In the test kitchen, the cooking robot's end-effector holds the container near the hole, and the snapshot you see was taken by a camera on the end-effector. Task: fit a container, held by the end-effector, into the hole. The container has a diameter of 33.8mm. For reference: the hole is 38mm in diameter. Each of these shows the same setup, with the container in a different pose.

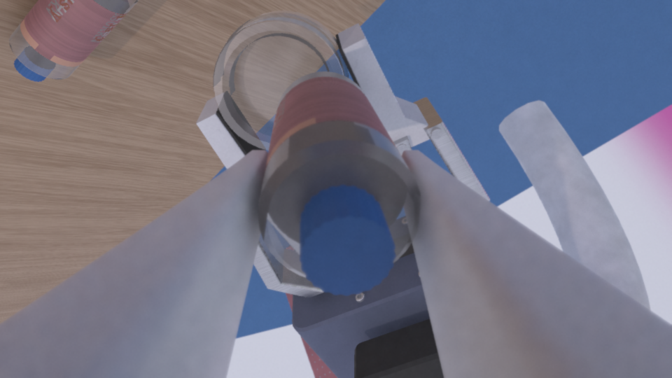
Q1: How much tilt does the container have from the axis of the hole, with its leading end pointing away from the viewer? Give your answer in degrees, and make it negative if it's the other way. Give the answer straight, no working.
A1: 1.9
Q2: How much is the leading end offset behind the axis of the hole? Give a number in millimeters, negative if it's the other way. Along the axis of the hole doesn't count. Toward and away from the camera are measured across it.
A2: 2.6
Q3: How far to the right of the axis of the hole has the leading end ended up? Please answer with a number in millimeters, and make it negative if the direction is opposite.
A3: 17.9
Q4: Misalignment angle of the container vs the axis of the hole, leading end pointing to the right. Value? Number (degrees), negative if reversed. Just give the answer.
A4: -4.0
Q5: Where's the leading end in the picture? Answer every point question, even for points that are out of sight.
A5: (323, 118)
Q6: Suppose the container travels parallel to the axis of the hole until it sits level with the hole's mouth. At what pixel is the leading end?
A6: (324, 111)

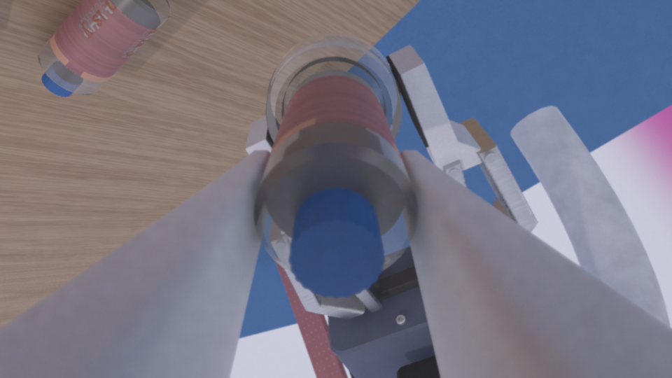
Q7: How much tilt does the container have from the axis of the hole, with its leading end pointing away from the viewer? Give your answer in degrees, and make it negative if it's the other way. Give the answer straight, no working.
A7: -0.1
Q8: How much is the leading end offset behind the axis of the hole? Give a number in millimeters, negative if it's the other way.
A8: 0.0
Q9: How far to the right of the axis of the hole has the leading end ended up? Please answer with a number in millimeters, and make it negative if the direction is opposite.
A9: 0.0
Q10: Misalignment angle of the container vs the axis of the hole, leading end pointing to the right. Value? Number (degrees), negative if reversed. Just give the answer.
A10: -0.3
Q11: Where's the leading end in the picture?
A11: (333, 116)
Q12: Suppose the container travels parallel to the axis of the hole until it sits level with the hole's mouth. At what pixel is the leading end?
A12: (333, 116)

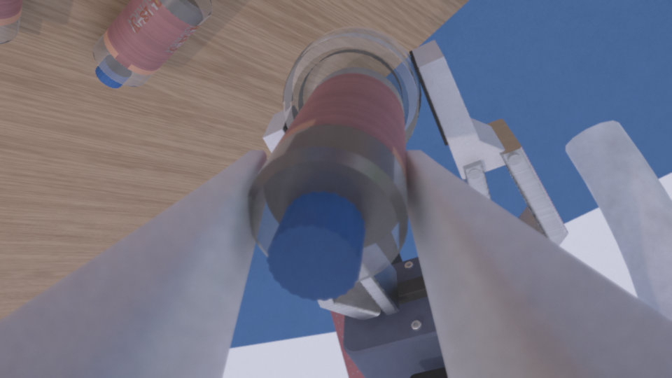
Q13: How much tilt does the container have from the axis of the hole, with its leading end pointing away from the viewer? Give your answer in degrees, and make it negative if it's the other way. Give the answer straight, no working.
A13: -2.9
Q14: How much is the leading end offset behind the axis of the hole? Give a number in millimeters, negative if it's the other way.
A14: 0.8
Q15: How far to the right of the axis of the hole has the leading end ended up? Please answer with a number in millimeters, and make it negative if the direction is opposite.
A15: 2.9
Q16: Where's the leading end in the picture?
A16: (355, 114)
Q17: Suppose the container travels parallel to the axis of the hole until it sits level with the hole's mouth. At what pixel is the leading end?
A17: (356, 113)

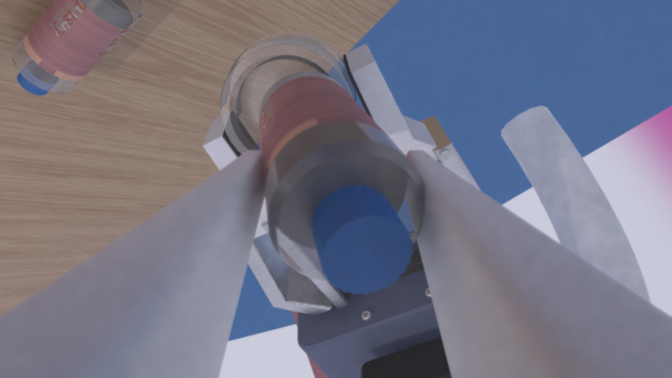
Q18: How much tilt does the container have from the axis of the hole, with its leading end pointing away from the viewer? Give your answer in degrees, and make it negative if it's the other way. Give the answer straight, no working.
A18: 3.7
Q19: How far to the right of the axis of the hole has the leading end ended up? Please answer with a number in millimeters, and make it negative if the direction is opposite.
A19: 7.0
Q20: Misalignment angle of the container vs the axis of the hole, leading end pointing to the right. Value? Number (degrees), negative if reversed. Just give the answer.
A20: -10.5
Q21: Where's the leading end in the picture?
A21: (306, 118)
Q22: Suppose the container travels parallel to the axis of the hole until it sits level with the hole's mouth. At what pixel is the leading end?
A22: (306, 115)

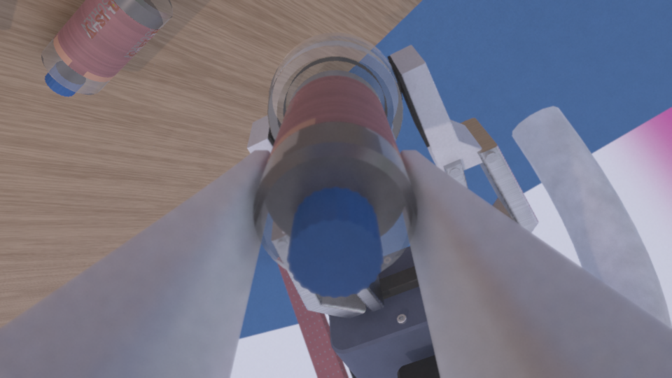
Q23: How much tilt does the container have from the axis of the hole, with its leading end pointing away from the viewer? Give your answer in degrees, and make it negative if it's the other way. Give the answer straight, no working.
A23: 0.0
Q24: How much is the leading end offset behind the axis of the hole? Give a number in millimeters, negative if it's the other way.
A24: 0.0
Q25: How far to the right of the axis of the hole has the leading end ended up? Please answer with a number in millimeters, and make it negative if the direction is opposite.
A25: 0.0
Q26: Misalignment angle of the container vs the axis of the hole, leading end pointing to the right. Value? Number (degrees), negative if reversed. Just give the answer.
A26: 0.0
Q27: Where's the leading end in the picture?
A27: (335, 117)
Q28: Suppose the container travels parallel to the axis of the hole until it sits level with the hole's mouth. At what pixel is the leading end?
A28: (335, 116)

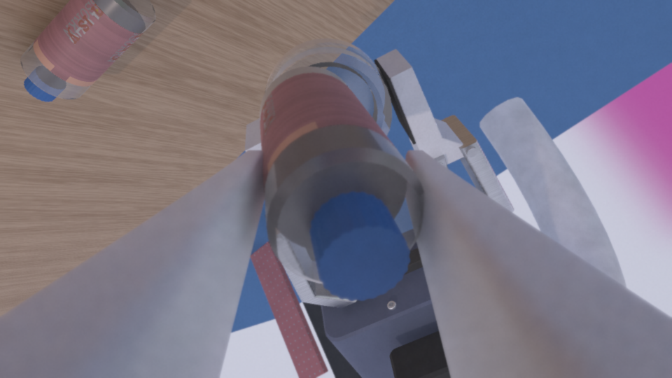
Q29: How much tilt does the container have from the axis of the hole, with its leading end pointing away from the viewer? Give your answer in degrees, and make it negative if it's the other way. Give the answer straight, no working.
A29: -1.8
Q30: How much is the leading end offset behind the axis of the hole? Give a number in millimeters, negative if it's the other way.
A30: -6.2
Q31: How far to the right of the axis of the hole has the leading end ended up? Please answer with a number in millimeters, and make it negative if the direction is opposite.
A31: -7.5
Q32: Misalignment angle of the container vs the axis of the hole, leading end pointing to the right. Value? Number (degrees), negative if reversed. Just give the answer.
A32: -5.5
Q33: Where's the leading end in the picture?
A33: (307, 113)
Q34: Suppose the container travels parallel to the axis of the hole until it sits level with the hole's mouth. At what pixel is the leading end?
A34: (307, 105)

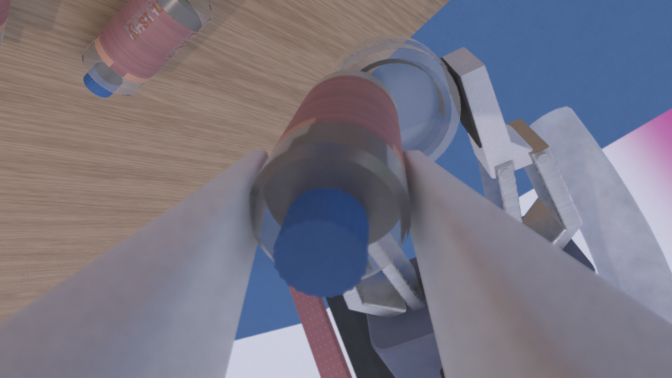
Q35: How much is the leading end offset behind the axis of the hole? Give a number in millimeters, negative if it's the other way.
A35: -5.6
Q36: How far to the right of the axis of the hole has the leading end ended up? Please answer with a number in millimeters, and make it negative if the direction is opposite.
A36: -15.1
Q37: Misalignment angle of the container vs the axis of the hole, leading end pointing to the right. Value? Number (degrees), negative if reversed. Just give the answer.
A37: 5.2
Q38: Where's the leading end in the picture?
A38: (349, 116)
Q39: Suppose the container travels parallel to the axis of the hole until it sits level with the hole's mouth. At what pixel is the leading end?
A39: (349, 114)

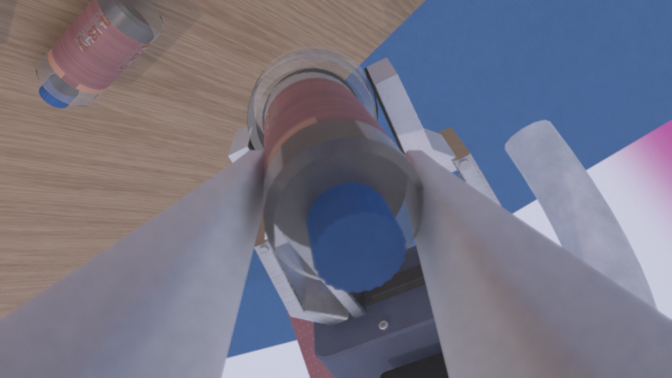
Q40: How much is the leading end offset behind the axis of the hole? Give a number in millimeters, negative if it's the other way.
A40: -3.6
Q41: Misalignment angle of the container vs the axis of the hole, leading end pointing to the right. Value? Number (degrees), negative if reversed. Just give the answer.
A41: -8.6
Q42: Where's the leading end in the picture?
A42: (312, 120)
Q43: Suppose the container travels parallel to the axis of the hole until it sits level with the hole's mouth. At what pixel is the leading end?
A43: (313, 115)
